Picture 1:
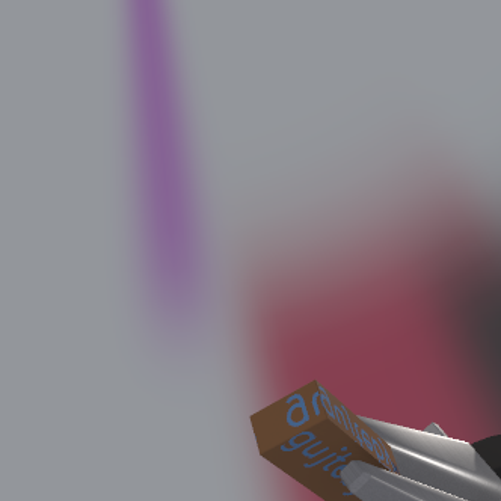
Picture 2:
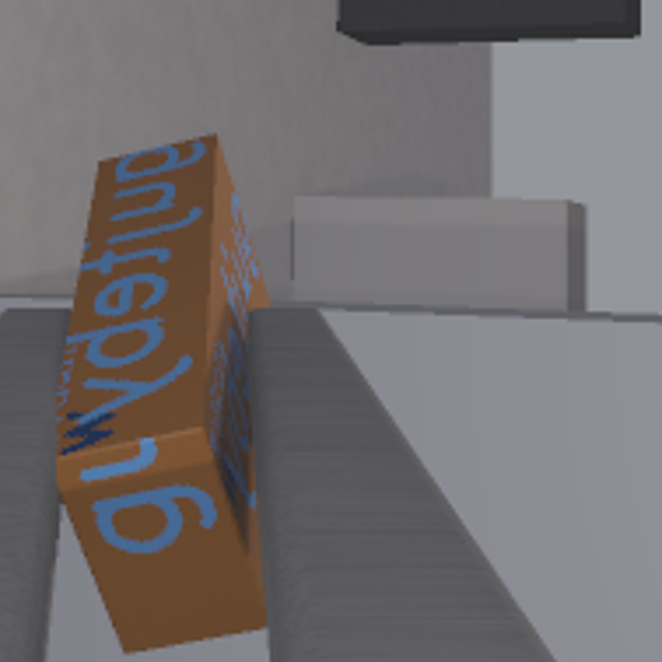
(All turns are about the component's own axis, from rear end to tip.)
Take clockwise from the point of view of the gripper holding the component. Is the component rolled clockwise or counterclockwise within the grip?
counterclockwise
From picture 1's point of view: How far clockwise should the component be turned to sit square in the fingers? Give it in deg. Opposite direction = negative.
-16.4
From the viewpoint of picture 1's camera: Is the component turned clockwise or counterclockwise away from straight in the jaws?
clockwise
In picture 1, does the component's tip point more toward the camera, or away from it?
toward
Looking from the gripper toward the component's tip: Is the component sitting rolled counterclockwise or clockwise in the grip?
counterclockwise
